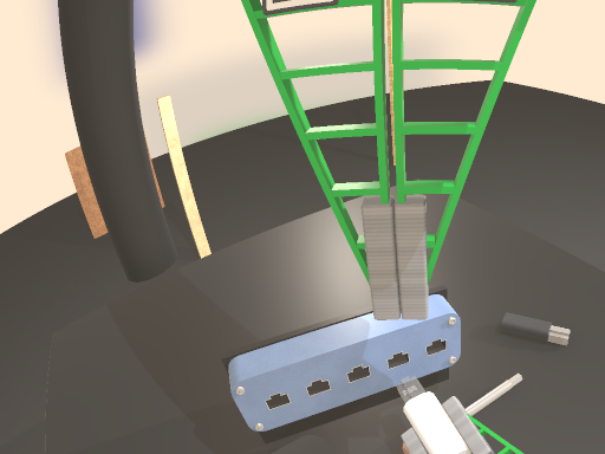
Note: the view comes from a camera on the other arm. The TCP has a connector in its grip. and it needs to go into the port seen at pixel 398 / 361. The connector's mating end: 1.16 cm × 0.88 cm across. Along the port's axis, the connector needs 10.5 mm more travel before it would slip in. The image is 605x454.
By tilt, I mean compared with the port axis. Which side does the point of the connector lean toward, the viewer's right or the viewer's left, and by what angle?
The viewer's left, 2°
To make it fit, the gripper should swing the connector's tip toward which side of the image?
Right
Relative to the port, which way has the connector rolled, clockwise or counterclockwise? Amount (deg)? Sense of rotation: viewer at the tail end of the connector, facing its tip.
Counterclockwise, 8°
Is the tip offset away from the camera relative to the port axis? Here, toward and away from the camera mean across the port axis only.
Yes
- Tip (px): (406, 383)
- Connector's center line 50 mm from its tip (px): (450, 452)
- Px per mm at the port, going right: 1.8
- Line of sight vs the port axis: 47°
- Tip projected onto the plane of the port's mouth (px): (399, 371)
